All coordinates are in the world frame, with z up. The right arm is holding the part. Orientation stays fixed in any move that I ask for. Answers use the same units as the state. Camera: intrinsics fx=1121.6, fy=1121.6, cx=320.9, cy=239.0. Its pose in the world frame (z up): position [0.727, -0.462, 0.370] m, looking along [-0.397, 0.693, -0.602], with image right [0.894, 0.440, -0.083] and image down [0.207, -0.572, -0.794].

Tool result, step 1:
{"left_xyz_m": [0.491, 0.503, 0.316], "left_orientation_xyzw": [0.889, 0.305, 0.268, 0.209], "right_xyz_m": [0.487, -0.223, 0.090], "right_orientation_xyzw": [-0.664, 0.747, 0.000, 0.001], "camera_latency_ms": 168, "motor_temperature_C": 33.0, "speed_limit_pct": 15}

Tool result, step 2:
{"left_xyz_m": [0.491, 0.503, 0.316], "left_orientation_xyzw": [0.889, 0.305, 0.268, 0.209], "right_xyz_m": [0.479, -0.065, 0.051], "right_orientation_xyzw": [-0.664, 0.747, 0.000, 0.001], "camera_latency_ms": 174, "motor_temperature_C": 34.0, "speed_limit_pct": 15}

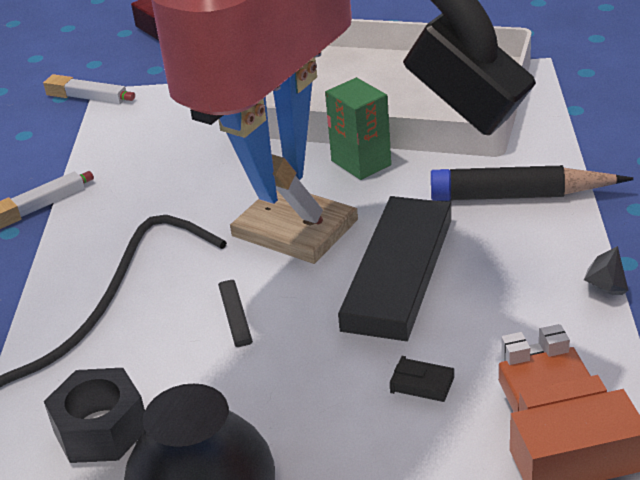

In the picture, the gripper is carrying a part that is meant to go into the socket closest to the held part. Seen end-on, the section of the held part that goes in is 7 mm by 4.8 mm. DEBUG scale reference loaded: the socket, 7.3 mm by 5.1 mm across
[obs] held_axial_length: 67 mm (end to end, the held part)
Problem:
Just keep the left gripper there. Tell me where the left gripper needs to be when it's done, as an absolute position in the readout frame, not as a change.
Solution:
[0.491, 0.503, 0.316]

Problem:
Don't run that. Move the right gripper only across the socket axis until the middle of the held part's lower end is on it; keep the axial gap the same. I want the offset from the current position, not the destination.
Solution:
[-0.007, 0.003, 0.000]

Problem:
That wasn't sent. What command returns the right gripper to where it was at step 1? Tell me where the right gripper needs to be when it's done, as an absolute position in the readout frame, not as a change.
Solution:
[0.487, -0.223, 0.090]
